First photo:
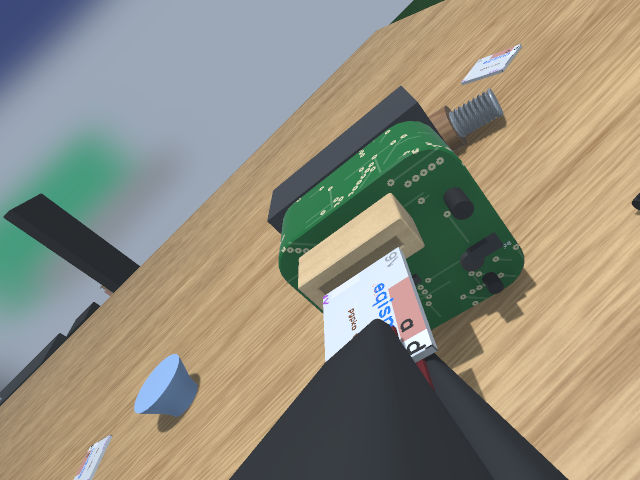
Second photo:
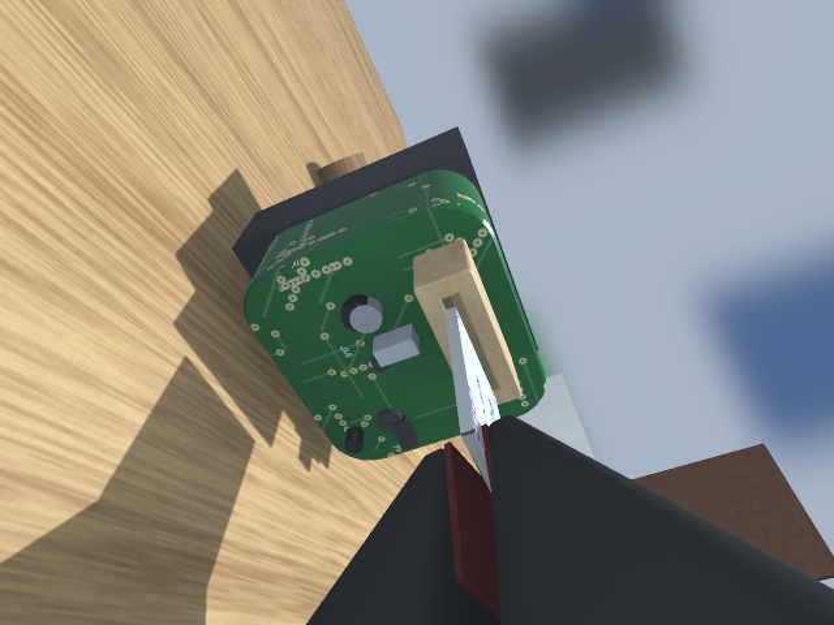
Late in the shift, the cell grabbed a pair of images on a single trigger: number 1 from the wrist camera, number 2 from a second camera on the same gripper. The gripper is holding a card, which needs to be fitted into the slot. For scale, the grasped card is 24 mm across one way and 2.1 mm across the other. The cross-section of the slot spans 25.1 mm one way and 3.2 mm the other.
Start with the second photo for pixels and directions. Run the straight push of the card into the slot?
Yes. It's lined up and straight, so slide it straight in.
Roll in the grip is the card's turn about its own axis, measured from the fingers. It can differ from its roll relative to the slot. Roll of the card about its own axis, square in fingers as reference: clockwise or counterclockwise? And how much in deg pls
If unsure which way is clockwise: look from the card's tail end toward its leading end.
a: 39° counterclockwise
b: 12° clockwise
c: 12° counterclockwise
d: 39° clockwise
b
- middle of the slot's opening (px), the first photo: (359, 268)
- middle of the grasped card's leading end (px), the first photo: (361, 274)
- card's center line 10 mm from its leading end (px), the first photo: (366, 300)
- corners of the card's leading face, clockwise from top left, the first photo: (322, 296), (398, 246), (403, 251), (327, 301)
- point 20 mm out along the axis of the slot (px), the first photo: (369, 322)
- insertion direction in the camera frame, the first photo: [-0.02, -0.53, 0.85]
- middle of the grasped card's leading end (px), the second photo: (471, 356)
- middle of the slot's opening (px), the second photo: (472, 347)
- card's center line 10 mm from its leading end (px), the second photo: (477, 389)
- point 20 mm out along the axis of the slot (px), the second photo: (485, 418)
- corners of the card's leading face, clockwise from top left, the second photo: (444, 309), (455, 306), (495, 397), (485, 400)
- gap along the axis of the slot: 2.5 mm
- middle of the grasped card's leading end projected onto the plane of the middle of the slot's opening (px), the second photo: (470, 348)
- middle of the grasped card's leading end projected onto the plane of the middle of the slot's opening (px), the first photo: (360, 269)
